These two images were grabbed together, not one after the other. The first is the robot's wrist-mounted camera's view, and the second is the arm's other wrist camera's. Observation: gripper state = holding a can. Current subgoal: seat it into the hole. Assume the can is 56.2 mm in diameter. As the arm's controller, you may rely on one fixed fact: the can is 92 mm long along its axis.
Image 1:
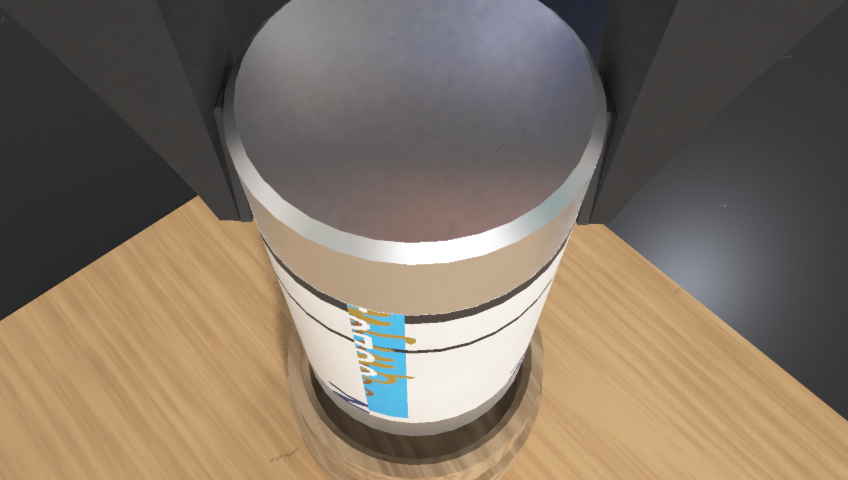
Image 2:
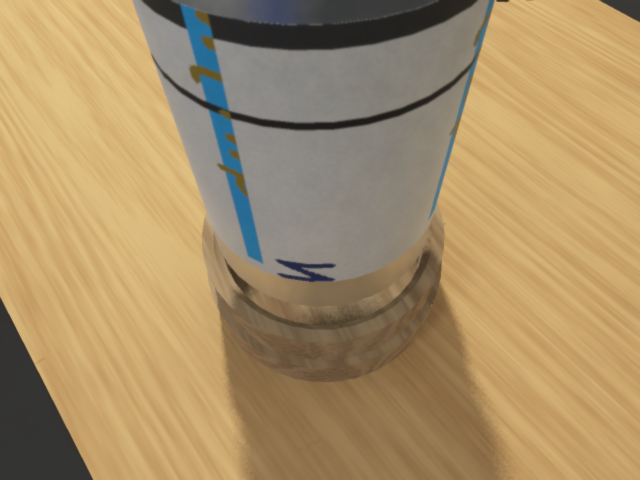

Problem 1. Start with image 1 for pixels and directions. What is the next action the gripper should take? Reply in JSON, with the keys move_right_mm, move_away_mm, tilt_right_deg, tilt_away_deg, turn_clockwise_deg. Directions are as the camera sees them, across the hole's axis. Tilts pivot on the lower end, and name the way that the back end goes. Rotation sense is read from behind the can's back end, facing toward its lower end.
{"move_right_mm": 0.1, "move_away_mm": -1.7, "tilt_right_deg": 0, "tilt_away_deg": 3, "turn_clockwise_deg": 0}
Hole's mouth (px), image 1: (416, 347)
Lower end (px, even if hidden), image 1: (416, 328)
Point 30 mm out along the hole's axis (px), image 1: (416, 295)
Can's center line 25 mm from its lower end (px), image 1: (415, 286)
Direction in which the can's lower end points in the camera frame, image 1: [-0.01, 0.49, 0.87]
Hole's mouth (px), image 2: (322, 225)
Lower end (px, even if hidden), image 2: (321, 213)
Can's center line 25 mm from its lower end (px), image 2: (319, 147)
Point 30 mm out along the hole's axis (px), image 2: (319, 156)
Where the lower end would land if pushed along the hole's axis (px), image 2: (322, 230)
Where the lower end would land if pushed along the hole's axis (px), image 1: (415, 342)
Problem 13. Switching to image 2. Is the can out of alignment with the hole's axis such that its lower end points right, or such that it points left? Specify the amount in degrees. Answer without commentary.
Left, 1 degree
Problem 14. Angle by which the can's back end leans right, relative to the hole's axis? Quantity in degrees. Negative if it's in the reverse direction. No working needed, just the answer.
1
